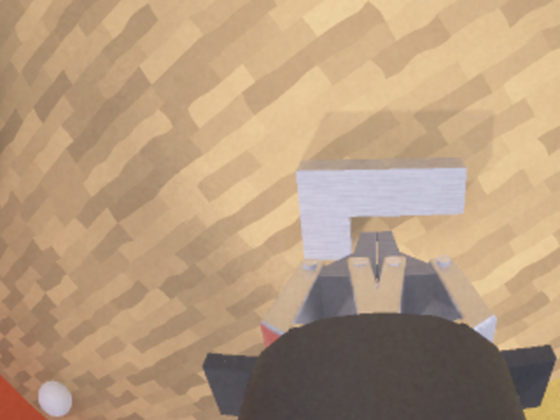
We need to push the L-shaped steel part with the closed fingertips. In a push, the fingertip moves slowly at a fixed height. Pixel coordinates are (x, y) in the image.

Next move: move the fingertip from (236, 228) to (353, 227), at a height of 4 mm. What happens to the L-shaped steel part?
It slides, and turns counterclockwise by about 15° (seen from above).
